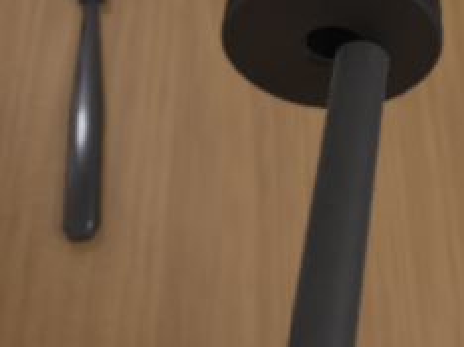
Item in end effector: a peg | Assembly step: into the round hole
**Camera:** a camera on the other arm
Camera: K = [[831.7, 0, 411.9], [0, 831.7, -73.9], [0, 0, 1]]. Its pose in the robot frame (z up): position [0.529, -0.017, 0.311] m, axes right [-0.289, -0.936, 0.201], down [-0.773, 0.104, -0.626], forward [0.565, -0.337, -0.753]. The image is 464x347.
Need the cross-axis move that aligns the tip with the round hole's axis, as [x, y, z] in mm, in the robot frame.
[0.8, 2.6, -0.1]
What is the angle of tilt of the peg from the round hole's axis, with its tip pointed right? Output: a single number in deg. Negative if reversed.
5
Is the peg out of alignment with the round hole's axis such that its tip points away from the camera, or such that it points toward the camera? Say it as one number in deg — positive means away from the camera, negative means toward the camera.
-1
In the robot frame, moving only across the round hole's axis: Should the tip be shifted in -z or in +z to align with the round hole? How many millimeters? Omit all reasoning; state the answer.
0 mm
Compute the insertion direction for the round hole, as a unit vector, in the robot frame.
[0.95, -0.30, -0.12]
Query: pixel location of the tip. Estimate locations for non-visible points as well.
(362, 53)
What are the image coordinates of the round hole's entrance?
(332, 47)
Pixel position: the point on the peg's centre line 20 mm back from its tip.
(331, 271)
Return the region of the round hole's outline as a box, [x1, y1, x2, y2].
[305, 30, 359, 64]
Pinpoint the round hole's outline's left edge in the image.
(305, 46)
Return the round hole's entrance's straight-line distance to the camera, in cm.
7.6 cm
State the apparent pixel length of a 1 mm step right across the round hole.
11.1
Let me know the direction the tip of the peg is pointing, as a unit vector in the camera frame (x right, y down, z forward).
[0.07, -0.69, 0.72]
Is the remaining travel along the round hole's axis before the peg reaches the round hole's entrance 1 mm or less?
Yes
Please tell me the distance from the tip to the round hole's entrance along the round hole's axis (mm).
0 mm
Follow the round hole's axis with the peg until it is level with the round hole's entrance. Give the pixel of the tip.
(363, 50)
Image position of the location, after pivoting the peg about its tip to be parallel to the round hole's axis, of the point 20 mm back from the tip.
(355, 271)
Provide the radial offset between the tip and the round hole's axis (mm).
3 mm
